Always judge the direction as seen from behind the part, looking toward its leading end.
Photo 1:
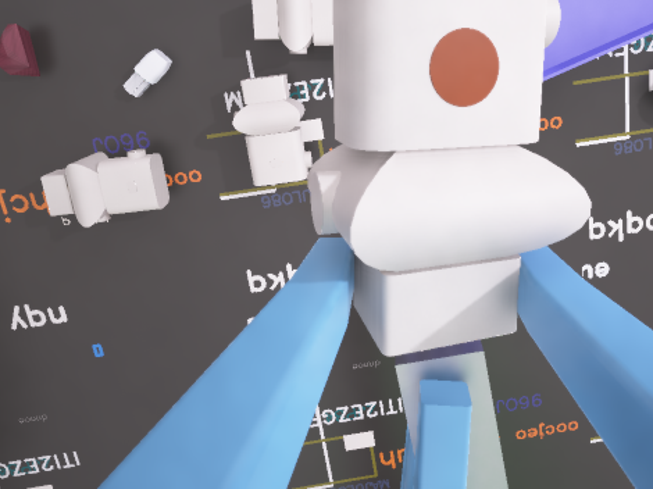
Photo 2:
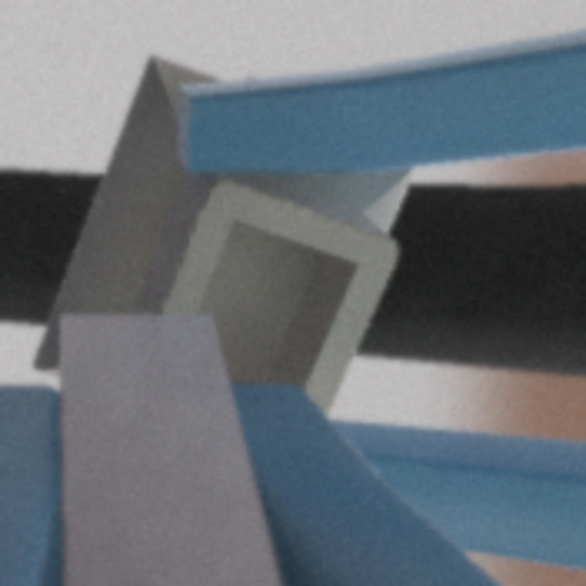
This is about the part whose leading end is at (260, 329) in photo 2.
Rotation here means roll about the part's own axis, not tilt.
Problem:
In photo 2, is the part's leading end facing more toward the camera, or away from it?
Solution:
toward
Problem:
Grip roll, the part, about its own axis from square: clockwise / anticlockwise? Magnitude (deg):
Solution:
anticlockwise, 20°
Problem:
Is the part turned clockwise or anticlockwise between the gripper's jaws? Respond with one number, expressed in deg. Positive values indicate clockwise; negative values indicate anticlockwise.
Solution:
-20
